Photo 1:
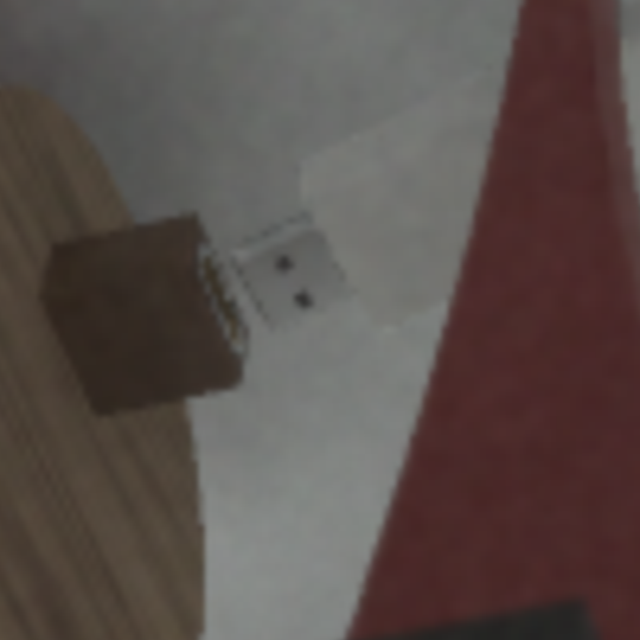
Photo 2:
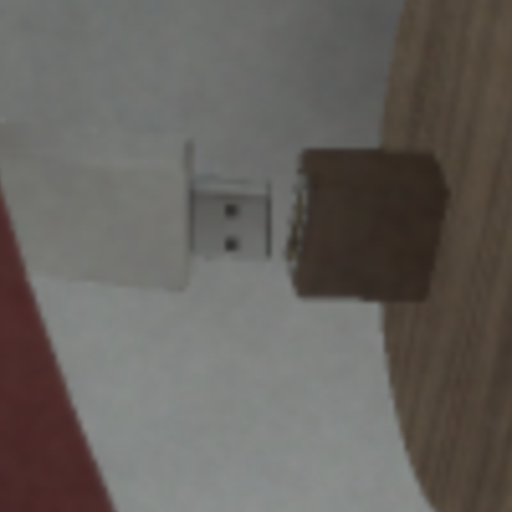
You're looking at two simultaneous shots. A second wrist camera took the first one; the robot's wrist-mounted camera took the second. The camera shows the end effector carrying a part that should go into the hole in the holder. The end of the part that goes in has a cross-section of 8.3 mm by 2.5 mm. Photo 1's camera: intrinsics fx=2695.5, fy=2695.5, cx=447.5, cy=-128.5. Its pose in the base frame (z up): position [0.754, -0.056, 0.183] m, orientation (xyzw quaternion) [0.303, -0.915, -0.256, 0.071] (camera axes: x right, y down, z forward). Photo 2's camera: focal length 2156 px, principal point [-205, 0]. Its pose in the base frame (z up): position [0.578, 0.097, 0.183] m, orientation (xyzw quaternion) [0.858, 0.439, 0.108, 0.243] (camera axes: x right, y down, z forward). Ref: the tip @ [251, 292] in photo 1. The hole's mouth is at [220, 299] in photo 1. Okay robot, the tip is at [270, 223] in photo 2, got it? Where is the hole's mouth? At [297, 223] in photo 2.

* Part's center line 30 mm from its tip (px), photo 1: [613, 115]
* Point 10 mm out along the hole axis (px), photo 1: [348, 271]
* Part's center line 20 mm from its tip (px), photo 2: [48, 202]
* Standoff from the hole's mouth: 2.4 mm
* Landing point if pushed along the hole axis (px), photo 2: [297, 224]
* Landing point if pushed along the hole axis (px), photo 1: [220, 299]
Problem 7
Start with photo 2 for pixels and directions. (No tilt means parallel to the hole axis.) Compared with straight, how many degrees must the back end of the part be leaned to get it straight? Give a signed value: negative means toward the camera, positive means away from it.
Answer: -15°
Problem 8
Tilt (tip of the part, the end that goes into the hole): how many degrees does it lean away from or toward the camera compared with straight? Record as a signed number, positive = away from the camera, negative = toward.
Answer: -15°
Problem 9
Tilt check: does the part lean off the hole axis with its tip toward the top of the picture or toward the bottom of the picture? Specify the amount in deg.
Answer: Down, 4°
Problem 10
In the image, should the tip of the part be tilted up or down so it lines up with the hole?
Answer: up
